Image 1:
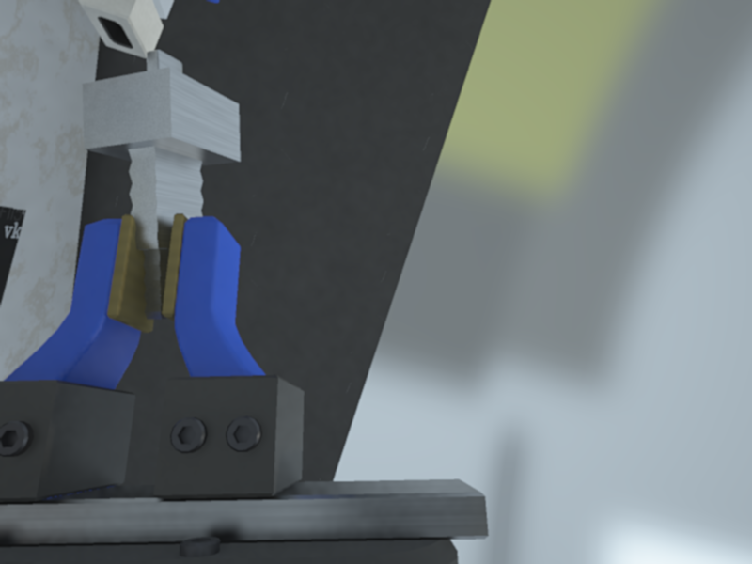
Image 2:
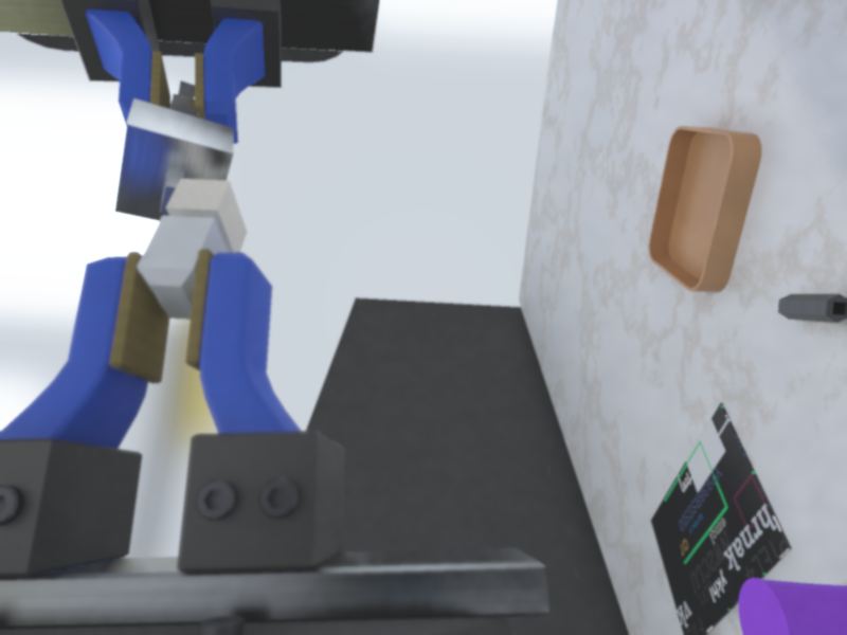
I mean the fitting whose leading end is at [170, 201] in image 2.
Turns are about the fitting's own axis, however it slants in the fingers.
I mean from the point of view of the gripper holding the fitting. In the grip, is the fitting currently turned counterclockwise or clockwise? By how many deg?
Counterclockwise, 18°
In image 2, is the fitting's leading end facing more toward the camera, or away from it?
Toward
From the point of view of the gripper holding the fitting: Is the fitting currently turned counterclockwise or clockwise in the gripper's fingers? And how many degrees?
Counterclockwise, 18°
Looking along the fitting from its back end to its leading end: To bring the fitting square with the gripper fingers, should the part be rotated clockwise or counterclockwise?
Clockwise
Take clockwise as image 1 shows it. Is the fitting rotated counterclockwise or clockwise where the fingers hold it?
Counterclockwise
